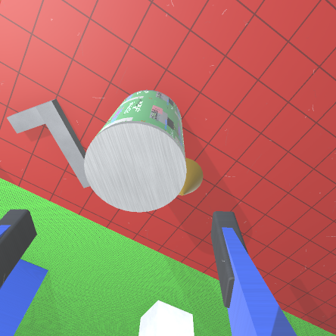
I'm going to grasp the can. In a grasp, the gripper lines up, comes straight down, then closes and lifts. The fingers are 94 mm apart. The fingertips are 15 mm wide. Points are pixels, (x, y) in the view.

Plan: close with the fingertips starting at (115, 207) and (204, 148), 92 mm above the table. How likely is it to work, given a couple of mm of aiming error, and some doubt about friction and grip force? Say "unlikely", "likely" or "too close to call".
too close to call
